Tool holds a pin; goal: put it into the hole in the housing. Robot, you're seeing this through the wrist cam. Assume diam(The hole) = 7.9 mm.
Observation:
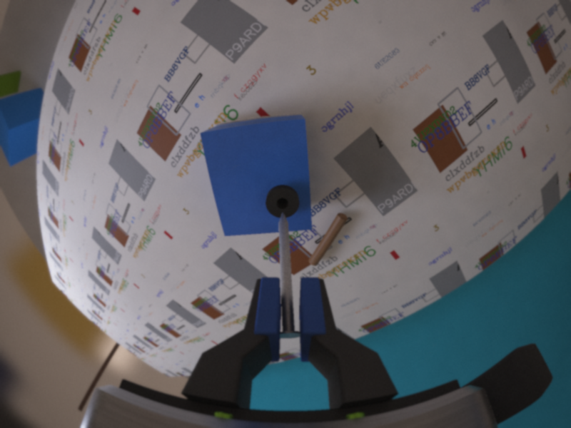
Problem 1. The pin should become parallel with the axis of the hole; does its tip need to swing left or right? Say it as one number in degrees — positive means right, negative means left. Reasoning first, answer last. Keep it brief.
Tip at (282, 212)
50 mm back along its center line: (286, 290)
If it were straight, that would be at (280, 270)
The difference has a component of 6.9 px right
At about 2.26 px/mm, that's 6.9 / 2.26 = 3.1 mm
Its back end leans asin(3.1 / 50) = 4° that way, so its tip points left
Answer: +4
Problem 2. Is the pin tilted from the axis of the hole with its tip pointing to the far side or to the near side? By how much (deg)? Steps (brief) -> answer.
If it were straight, the pin would be seen about 29° from end-on
It's seen about 47° from end-on
Its back end leans 47 - 29 = 18° to the far side, so its tip points to the near side
Answer: Near side, 18°
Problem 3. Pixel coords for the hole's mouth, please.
(282, 203)
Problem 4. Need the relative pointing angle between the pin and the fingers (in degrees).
19°
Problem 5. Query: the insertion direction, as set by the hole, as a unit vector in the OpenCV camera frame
[0.01, -0.48, 0.88]
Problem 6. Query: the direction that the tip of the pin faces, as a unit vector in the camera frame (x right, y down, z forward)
[-0.04, -0.74, 0.67]
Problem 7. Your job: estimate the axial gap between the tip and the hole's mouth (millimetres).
10.7 mm
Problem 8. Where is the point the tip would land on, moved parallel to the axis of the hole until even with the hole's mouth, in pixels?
(283, 204)
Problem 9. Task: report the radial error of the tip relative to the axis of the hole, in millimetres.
1.0 mm
